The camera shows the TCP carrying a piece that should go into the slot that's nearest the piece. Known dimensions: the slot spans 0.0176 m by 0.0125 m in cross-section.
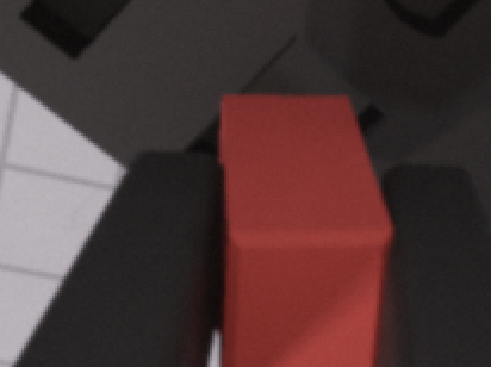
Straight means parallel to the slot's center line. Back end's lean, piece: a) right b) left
a
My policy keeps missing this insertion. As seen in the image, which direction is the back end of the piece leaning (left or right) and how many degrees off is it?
Right, 7 degrees
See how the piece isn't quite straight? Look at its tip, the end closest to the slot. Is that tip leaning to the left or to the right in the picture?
Left
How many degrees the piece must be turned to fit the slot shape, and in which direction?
39° clockwise
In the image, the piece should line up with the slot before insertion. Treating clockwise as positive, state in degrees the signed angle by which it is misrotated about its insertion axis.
-39°
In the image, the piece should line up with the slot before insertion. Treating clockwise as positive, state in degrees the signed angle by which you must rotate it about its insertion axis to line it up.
+39°
